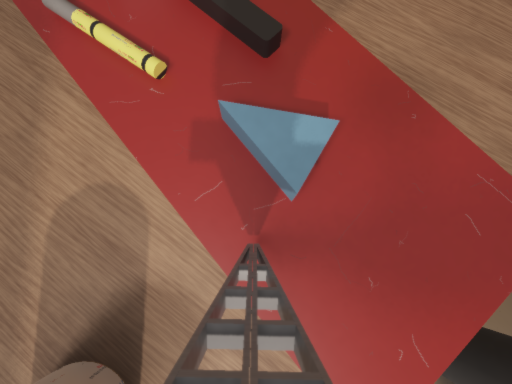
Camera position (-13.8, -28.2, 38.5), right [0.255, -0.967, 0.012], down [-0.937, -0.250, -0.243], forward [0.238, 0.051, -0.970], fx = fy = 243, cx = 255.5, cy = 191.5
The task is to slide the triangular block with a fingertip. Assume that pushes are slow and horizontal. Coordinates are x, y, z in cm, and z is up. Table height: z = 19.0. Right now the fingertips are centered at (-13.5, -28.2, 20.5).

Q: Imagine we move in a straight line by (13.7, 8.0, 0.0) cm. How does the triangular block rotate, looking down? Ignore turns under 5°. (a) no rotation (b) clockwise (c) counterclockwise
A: a

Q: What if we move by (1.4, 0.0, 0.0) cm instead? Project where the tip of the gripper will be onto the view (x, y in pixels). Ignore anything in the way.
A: (258, 229)
